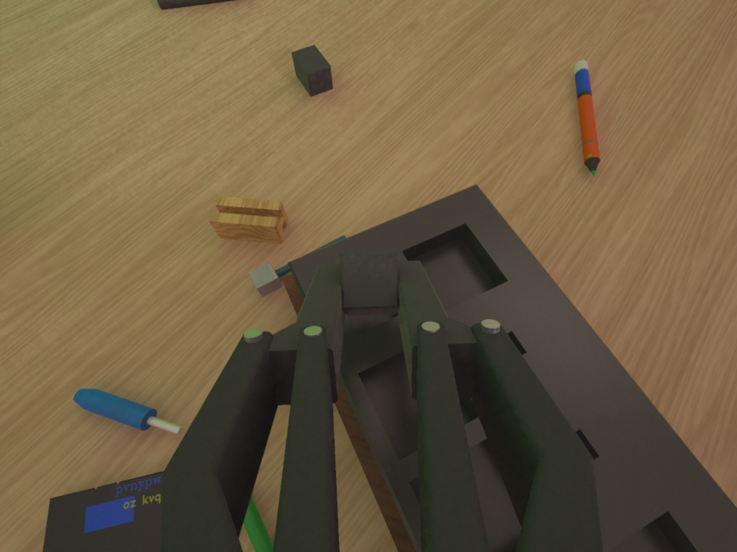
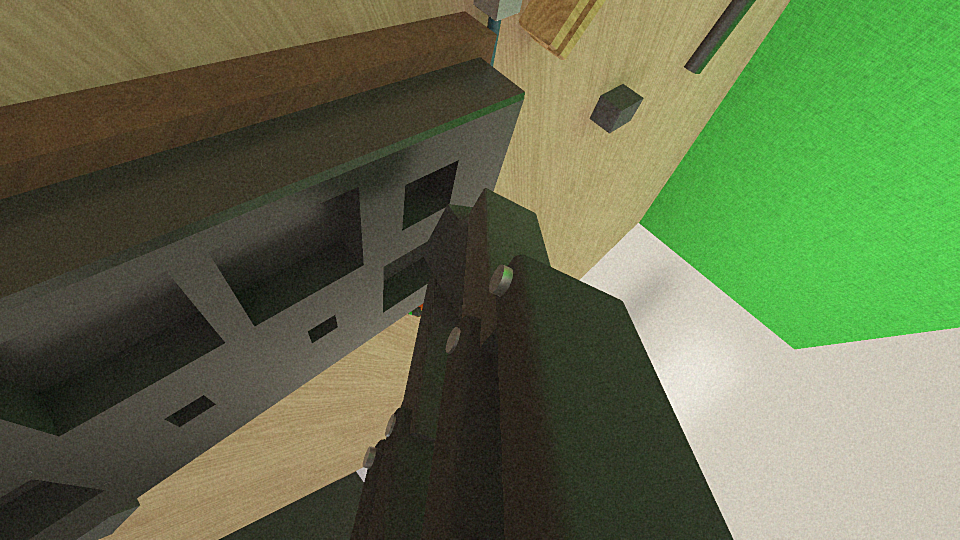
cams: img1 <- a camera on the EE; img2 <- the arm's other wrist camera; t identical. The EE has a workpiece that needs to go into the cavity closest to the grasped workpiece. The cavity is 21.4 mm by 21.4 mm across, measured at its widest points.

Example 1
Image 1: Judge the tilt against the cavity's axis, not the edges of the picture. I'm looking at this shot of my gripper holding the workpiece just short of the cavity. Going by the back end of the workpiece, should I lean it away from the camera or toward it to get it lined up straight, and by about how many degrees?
Away from the camera, 18°
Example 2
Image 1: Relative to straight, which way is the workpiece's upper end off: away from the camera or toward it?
Its upper end is off toward the camera.
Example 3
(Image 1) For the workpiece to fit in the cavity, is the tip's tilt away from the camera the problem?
Yes
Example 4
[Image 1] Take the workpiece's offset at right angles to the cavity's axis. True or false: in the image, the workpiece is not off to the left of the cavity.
True
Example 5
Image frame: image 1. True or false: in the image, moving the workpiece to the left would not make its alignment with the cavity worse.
True
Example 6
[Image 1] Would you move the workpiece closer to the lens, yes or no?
No
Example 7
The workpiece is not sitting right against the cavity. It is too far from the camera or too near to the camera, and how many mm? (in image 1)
Too near to the camera, by 1.5 mm.
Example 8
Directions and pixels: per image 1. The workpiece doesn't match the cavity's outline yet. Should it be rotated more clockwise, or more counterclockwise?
It should be rotated more counterclockwise.
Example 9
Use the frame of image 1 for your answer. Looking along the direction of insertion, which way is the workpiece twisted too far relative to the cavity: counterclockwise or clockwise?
clockwise
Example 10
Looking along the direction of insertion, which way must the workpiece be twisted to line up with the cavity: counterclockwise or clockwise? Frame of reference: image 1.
counterclockwise
